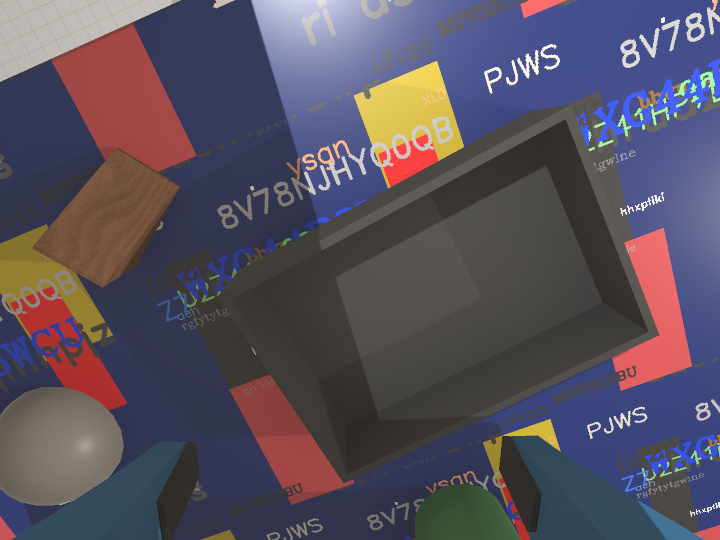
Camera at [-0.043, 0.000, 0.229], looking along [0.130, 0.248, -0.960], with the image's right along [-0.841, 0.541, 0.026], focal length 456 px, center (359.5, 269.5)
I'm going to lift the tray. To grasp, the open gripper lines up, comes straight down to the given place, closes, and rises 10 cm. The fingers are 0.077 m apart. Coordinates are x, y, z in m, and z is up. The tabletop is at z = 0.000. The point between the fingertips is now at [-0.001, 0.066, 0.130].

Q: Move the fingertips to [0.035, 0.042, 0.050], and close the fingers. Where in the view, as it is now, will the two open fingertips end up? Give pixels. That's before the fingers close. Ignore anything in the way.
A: [154, 330] and [338, 328]

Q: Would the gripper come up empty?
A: Yes

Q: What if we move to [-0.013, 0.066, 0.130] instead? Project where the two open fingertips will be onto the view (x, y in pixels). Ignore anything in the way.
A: [236, 435] and [541, 430]

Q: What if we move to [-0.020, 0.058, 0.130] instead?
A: [237, 398] and [550, 394]

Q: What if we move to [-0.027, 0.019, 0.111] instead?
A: [186, 233] and [478, 231]
